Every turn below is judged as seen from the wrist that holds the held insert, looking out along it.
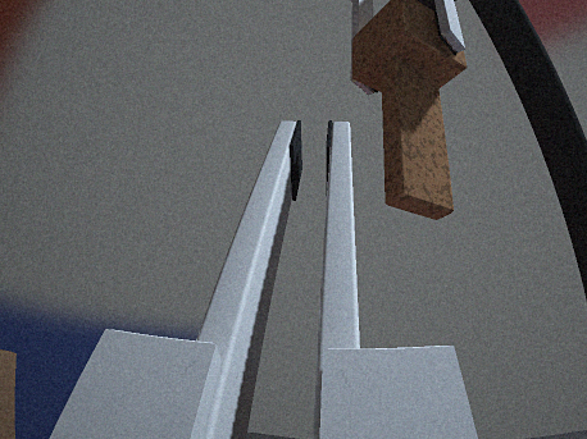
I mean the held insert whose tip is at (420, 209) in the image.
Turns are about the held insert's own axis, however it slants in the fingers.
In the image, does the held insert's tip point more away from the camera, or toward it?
toward
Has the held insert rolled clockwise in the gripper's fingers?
yes
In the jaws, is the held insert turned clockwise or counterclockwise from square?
clockwise
